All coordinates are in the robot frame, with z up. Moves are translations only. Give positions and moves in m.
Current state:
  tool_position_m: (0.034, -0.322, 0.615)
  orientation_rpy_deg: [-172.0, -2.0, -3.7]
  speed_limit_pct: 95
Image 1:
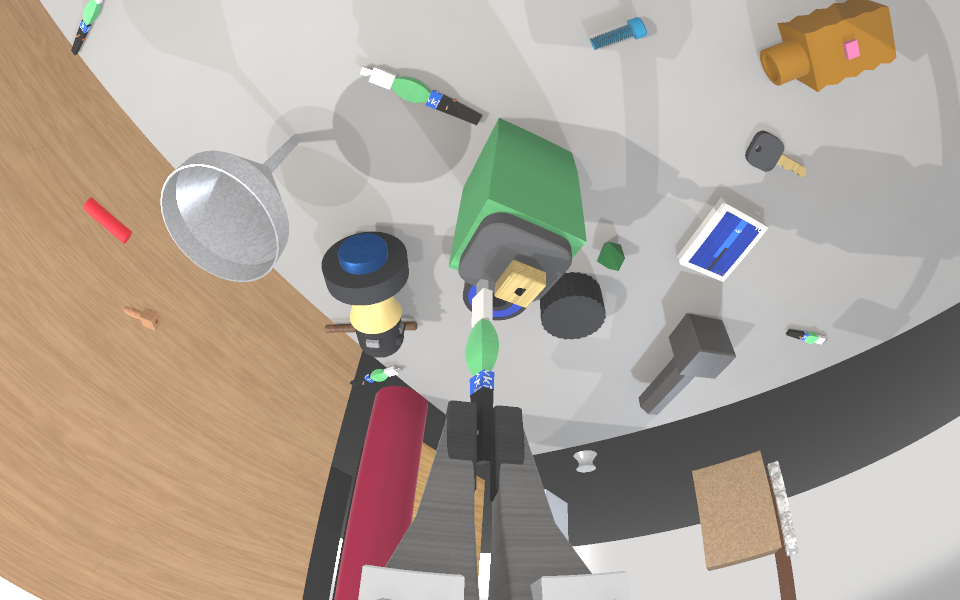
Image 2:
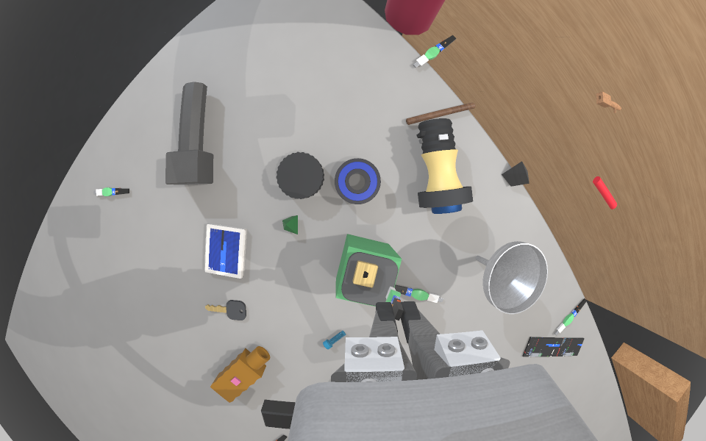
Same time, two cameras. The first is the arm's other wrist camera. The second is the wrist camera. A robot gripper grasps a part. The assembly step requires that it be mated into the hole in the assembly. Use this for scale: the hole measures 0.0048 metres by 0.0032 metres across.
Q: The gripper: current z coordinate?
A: 0.615 m
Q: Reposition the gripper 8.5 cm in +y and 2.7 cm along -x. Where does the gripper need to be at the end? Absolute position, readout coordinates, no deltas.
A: (0.007, -0.237, 0.615)
